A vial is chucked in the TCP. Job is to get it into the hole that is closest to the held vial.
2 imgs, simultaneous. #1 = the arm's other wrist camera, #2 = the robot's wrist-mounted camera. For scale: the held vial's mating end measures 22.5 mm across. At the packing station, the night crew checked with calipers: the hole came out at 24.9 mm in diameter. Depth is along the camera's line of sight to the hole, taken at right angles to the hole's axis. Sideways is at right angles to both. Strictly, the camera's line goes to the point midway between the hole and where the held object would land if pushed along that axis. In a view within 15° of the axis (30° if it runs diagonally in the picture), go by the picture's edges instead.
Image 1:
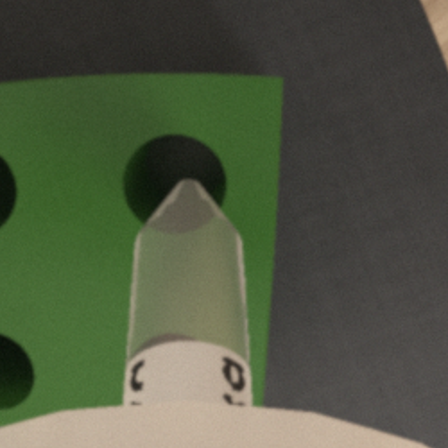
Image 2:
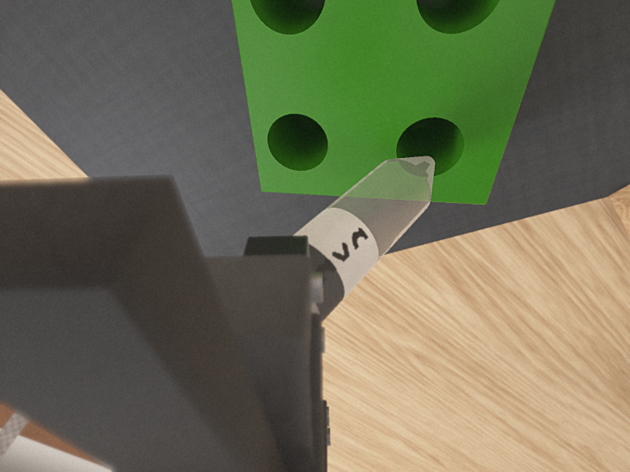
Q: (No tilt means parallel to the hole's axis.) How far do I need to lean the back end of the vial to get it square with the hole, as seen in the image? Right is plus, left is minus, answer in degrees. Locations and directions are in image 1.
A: -3°

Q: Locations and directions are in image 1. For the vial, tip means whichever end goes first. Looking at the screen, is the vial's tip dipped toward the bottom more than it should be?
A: No

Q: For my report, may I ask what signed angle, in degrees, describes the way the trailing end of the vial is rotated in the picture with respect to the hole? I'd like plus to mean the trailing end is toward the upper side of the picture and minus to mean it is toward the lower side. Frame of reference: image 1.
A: -31°

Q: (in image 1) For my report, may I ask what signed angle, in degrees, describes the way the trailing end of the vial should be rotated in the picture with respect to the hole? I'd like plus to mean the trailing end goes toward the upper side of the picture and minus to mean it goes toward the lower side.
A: +31°

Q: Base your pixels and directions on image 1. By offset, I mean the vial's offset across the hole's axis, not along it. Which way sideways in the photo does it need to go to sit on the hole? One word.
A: left
